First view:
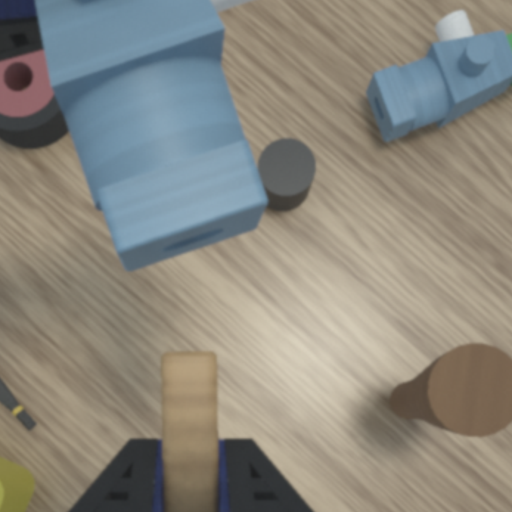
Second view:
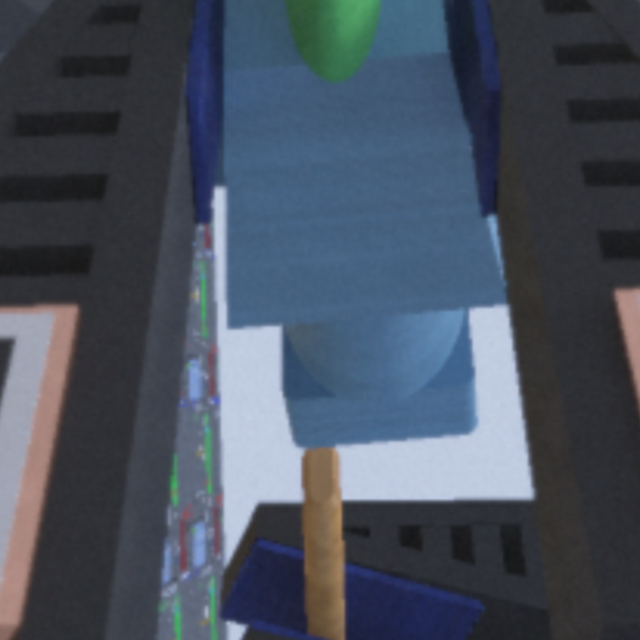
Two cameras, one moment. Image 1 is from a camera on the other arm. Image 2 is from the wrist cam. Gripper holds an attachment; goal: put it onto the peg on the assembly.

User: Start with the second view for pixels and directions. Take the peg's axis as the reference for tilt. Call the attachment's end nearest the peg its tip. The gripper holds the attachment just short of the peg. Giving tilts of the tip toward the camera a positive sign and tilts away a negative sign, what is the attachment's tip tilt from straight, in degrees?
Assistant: -17.8°

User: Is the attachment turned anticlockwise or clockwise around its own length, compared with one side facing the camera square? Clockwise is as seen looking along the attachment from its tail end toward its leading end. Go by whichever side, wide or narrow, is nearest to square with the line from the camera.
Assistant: clockwise

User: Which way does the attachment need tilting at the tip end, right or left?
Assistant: Left

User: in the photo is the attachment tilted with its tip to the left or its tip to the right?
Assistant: right

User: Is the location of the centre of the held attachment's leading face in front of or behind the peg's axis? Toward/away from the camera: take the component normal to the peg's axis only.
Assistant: behind
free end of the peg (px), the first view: [188, 351]
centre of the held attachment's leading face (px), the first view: [192, 240]
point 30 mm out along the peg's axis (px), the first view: [185, 132]
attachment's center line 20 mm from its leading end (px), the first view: [144, 95]
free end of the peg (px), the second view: [321, 471]
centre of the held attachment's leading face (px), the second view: [379, 333]
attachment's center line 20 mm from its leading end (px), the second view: [361, 195]
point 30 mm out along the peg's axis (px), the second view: [311, 192]
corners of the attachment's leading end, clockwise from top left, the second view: [290, 242], [457, 227], [479, 435], [292, 452]
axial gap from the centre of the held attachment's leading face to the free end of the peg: 14.7 mm
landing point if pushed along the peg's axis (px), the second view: [381, 463]
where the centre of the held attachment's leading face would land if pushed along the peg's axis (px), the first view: [194, 351]

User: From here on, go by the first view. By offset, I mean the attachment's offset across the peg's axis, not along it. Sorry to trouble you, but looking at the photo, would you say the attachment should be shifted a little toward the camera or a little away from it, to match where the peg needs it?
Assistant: away

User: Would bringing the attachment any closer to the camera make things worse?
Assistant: Yes
